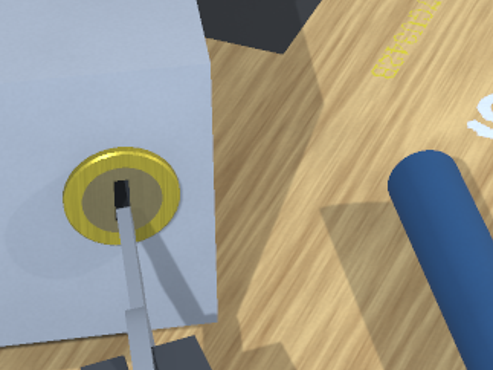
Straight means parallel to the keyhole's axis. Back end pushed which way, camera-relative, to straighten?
Toward the camera.

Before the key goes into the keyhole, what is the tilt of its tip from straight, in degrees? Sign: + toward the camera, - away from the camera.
+10°

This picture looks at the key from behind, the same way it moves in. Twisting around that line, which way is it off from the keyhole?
Counterclockwise.

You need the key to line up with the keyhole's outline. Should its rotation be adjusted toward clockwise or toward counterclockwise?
It should be adjusted toward clockwise.

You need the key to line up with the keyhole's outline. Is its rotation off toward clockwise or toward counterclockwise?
It's off toward counterclockwise.
